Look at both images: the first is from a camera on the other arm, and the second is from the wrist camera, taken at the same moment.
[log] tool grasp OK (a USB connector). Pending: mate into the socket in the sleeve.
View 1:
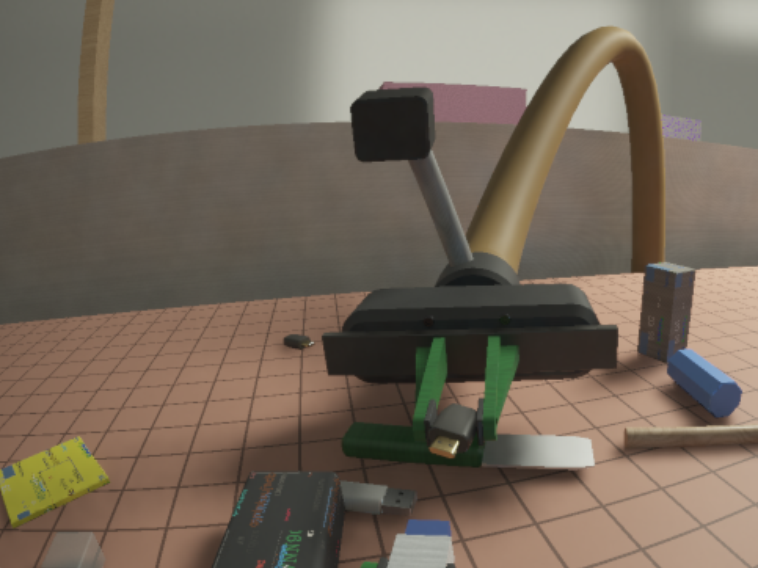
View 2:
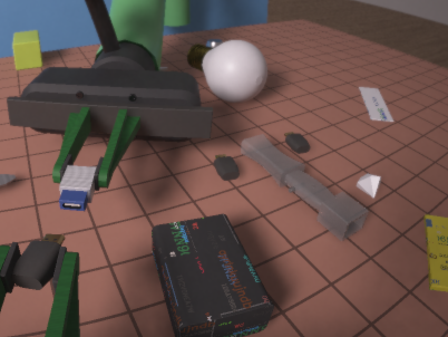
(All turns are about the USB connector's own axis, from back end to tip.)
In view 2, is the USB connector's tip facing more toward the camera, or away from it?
Away
